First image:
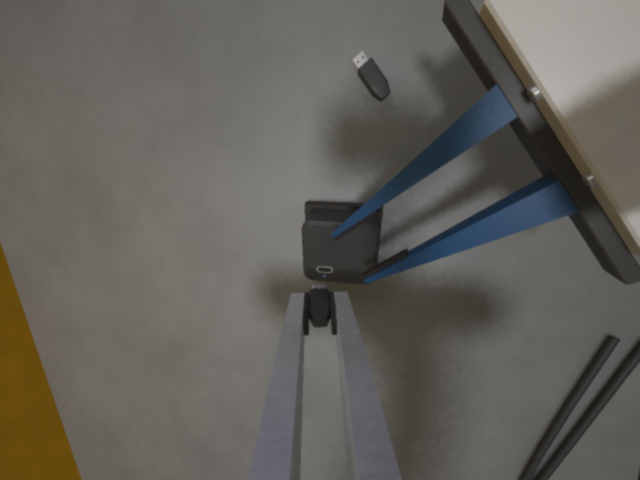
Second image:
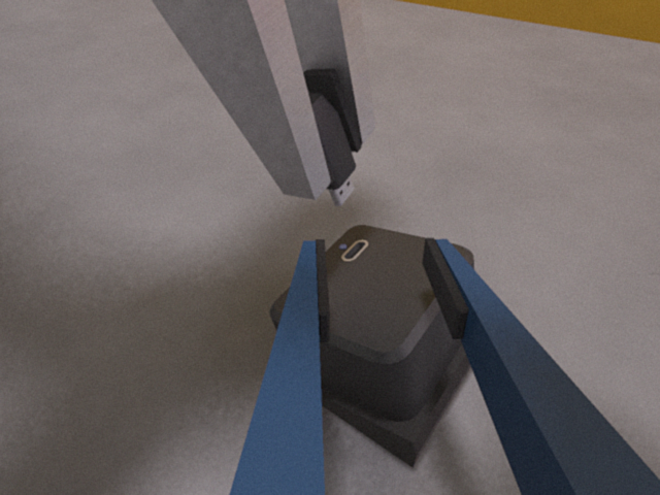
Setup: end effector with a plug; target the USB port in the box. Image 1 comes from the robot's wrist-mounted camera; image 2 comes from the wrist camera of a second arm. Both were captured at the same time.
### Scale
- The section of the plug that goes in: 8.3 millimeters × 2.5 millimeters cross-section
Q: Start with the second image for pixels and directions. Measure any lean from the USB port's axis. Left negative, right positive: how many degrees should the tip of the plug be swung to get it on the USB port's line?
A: -6.7°
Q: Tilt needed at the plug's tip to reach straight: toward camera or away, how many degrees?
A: Toward, 7.3°
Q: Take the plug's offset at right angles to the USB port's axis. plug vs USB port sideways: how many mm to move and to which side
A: 0.6 mm, left
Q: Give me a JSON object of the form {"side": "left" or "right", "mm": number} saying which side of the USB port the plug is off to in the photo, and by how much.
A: {"side": "right", "mm": 0.6}
